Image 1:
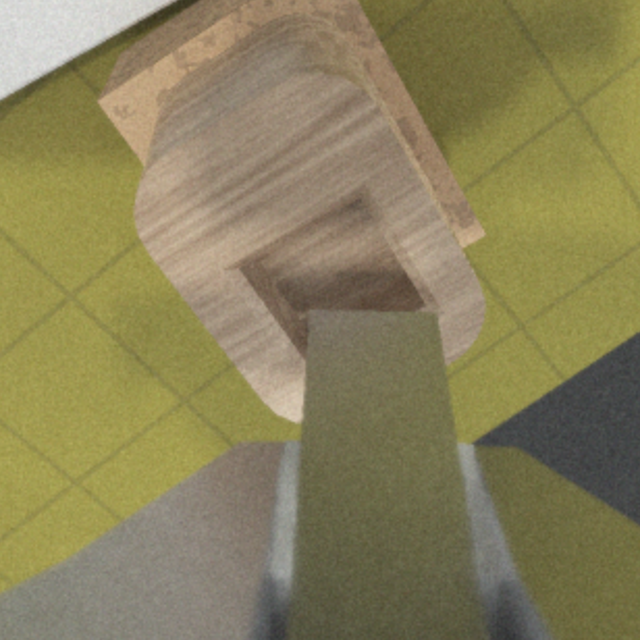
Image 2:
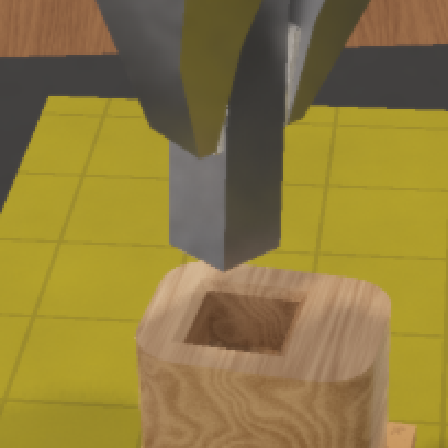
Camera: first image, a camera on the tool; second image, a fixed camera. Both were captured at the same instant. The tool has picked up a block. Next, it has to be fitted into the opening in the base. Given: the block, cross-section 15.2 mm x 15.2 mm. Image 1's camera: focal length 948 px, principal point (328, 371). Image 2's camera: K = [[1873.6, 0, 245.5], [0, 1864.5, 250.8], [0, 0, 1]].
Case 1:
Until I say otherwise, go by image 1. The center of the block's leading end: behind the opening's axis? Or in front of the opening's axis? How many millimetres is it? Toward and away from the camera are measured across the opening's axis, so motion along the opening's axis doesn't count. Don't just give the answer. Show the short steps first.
Image 1: leading end at (370, 361), opening at (335, 292)
Image 2: leading end at (224, 248), opening at (241, 316)
Let g be the gap along the axis, d the offset away from image 1's camera, and s the offset to the right in image 1
s ≈ 2.7 mm
In image 1 it looks 9.2 mm out along the axis: 0.45 g + 0.89 d - 0.02 s = 9.2
In image 2 it looks 13.2 mm out along the axis: 0.81 g + 0.33 d - 0.48 s = 13.2
Solving: g = 17.2 mm, d = 1.7 mm
So: behind, 1.7 mm

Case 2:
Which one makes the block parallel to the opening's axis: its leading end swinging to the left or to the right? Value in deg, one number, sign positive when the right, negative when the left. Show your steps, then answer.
Leading end at (370, 361)
30 mm back along its center line: (376, 525)
If it were straight, that would be at (406, 516)
The difference has a component of 30.8 px to the left
At about 10.27 px/mm, that's 30.8 / 10.27 = 3.0 mm
Its back end leans asin(3.0 / 30) = 6° that way, so its leading end points to the right
So: -6

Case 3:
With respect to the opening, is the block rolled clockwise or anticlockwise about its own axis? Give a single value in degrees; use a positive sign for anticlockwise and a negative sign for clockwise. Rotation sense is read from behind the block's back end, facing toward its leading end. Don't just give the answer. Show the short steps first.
Across its leading end, its midline runs from (316, 360) to (425, 362)
Matched to the opening, that would run from (323, 384) to (419, 337)
So it's rolled about 31° clockwise
So: -31
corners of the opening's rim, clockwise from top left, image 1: (238, 273), (361, 201), (428, 310), (312, 375)
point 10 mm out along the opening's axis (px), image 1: (341, 326)
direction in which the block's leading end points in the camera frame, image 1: [0.02, -0.54, 0.84]
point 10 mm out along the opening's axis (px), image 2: (240, 274)
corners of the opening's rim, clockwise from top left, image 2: (207, 283), (299, 295), (278, 350), (181, 337)
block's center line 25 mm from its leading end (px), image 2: (226, 130)
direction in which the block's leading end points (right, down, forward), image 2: [-0.02, 0.88, 0.47]
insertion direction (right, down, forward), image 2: [0.02, 0.83, 0.55]
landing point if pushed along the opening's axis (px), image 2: (226, 320)
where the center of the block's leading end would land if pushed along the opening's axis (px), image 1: (356, 300)
